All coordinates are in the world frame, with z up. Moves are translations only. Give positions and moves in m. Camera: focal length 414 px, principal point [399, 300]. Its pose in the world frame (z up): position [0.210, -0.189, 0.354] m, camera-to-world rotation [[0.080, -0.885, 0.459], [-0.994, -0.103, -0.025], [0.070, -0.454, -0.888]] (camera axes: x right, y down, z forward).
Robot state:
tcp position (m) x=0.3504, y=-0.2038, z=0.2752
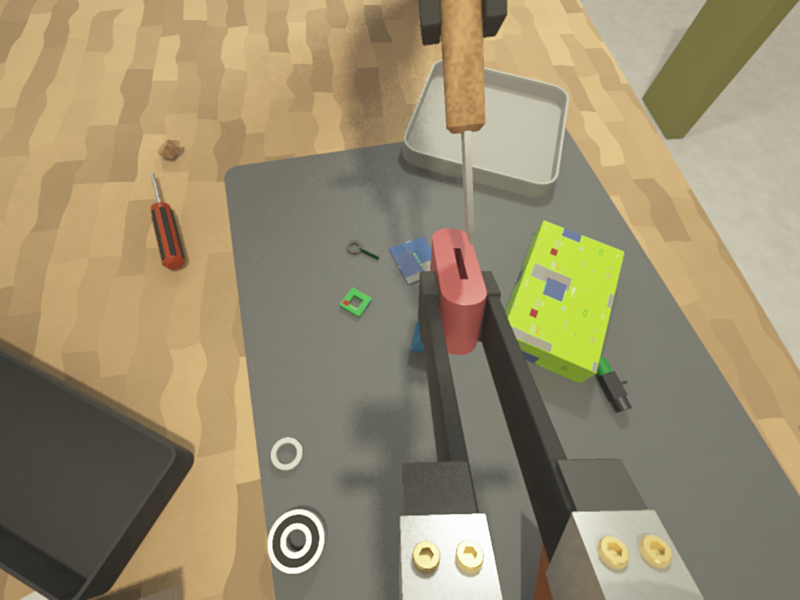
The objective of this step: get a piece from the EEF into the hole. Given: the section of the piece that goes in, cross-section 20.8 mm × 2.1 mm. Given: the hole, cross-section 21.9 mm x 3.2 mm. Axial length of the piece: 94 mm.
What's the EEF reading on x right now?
0.3504 m
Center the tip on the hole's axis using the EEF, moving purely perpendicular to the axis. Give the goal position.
x=0.3522, y=-0.2016, z=0.2743
